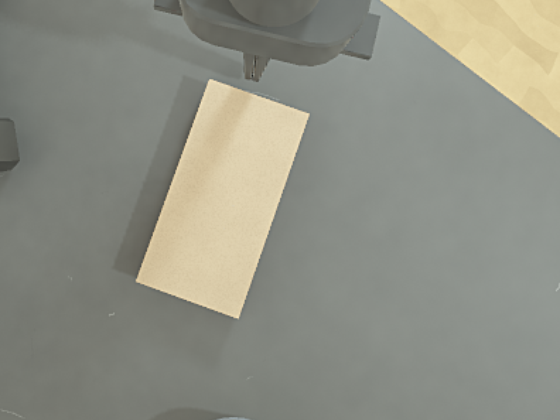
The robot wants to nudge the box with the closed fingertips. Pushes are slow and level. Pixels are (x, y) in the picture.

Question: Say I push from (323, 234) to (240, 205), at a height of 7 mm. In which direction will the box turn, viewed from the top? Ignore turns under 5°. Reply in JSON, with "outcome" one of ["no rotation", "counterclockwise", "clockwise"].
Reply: {"outcome": "no rotation"}

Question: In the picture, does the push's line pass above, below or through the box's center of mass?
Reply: Through it
